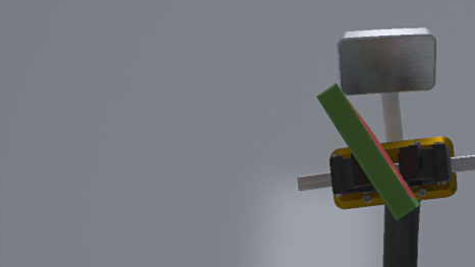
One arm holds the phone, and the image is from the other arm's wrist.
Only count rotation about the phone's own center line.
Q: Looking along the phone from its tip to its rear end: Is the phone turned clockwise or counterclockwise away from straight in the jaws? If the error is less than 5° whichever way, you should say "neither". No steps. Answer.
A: counterclockwise
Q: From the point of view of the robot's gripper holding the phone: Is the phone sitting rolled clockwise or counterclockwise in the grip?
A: clockwise
